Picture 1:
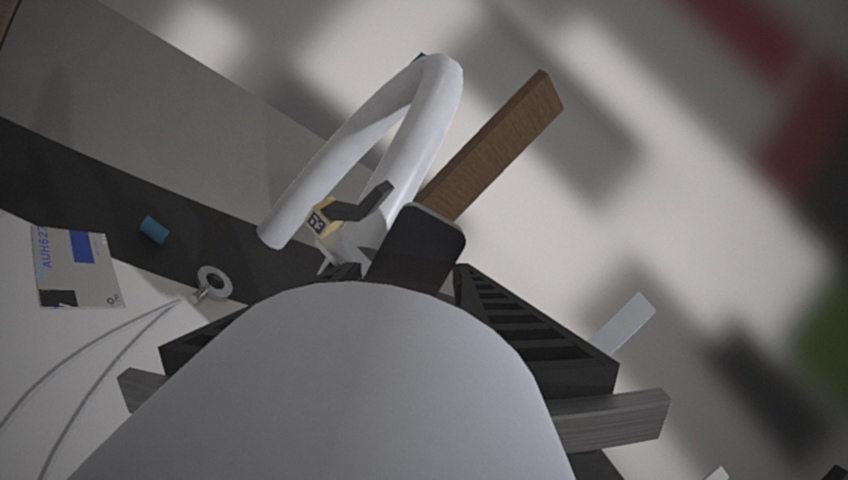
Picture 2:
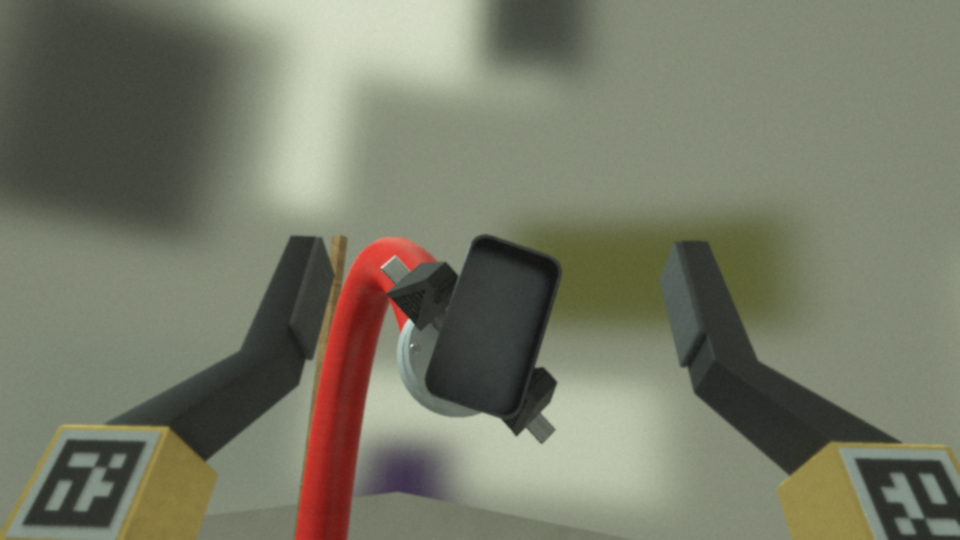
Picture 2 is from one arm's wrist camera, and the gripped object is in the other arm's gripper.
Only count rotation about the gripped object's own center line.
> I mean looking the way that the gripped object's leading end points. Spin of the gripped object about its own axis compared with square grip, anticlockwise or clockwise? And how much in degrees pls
28.7 deg clockwise

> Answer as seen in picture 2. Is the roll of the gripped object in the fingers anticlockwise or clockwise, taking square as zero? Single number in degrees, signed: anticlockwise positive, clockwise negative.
28.7

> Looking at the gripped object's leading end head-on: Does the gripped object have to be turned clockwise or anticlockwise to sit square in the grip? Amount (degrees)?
28.7 deg clockwise
